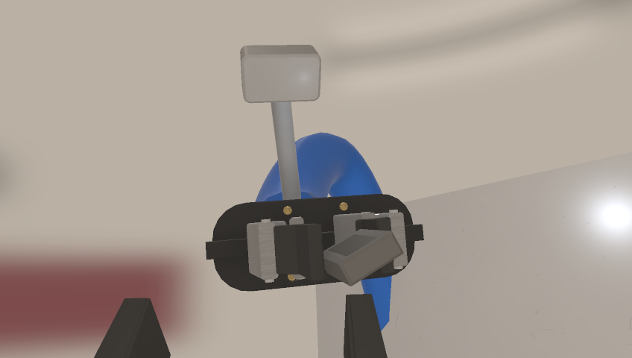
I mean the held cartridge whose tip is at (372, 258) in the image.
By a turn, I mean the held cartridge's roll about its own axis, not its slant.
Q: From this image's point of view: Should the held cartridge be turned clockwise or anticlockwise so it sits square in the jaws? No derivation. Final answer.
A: clockwise
